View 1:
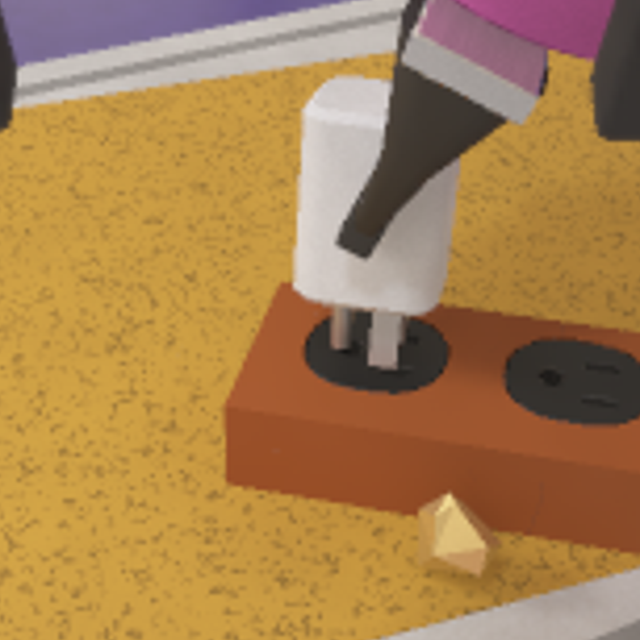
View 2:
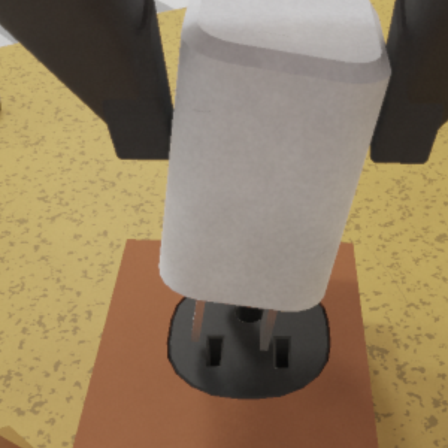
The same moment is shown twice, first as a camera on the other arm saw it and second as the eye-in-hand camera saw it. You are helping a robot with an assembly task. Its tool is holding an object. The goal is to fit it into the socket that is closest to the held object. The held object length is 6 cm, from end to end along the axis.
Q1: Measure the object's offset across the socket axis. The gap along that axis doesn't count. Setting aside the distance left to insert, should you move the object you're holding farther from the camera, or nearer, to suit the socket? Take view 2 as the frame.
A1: Nearer
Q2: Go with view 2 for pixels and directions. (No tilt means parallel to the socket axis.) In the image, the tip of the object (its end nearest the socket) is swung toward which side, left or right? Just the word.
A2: left
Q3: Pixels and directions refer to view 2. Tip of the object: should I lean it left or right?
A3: Right.
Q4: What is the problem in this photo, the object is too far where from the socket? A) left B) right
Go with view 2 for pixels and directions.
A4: A
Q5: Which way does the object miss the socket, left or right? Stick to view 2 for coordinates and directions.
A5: left
